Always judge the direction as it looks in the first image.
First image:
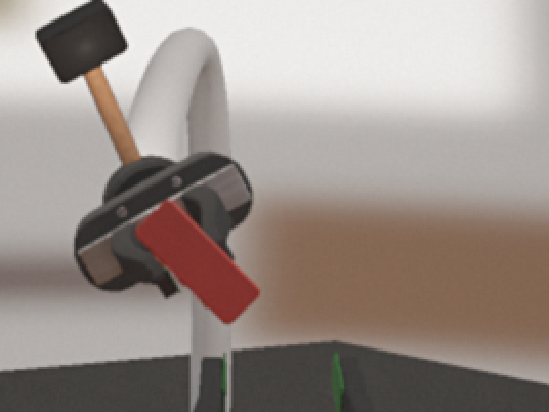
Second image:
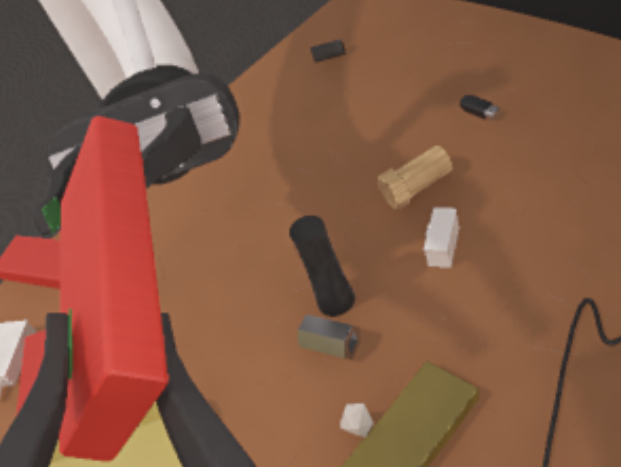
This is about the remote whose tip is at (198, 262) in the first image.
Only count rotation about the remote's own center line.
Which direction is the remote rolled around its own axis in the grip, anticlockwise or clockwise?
Anticlockwise

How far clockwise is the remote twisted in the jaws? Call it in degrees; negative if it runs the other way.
-15
